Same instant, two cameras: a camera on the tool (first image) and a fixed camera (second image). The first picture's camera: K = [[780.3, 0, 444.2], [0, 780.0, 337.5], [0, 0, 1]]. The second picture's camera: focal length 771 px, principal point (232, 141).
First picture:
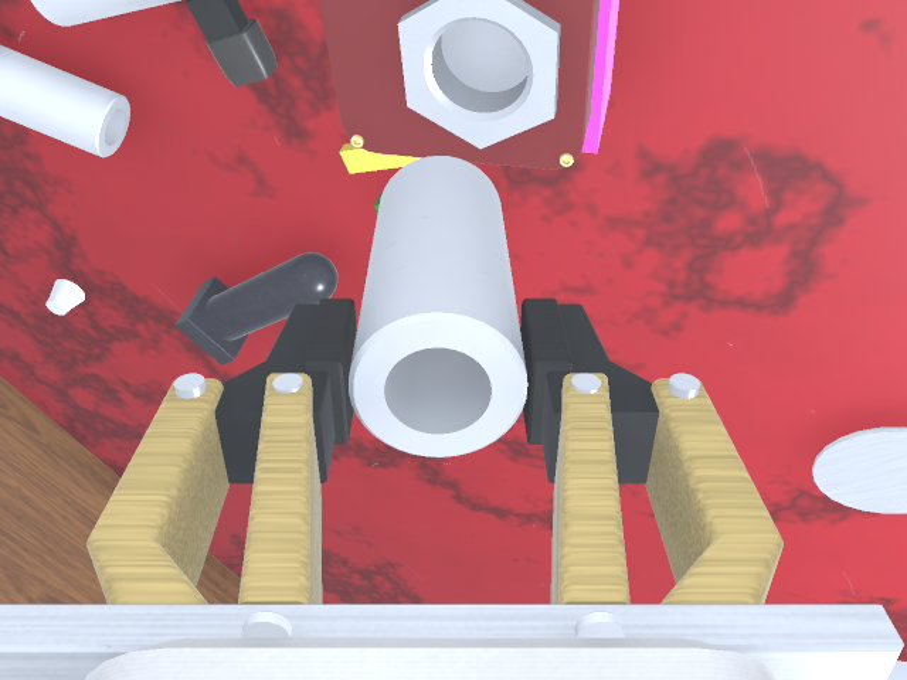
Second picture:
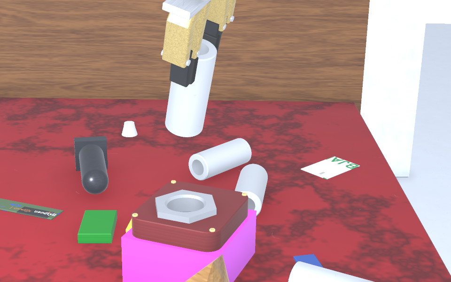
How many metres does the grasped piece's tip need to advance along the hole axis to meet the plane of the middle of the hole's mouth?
0.074 m
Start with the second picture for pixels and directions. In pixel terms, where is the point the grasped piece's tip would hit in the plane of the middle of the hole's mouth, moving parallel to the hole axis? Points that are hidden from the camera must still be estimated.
(184, 206)
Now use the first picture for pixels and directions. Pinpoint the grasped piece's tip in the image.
(440, 214)
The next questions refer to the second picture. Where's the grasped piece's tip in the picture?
(184, 124)
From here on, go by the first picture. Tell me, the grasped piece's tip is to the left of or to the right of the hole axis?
right
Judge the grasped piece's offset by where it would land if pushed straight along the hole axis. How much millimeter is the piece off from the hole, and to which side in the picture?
6 mm to the right
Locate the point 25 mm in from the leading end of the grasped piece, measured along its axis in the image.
(439, 259)
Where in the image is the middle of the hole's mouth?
(477, 72)
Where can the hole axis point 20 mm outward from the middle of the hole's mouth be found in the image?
(463, 105)
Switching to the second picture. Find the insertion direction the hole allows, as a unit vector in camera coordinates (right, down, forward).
[-0.02, 0.94, 0.35]
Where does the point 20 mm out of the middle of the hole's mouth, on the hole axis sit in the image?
(185, 181)
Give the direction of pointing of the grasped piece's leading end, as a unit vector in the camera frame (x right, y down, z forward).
[-0.17, 0.76, 0.63]
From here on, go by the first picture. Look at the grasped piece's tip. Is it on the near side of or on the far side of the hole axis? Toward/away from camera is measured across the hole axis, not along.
near side
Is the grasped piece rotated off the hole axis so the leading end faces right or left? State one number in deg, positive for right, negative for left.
-8
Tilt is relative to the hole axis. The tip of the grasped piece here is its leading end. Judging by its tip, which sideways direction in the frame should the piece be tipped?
Right
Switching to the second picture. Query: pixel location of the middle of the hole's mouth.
(185, 203)
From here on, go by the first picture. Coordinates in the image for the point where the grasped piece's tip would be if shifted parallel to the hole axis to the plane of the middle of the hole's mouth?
(498, 68)
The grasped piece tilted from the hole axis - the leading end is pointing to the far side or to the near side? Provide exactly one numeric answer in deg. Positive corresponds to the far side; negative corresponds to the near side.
+20
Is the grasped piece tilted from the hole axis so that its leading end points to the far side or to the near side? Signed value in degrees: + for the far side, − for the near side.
+20
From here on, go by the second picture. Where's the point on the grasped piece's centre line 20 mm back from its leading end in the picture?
(187, 105)
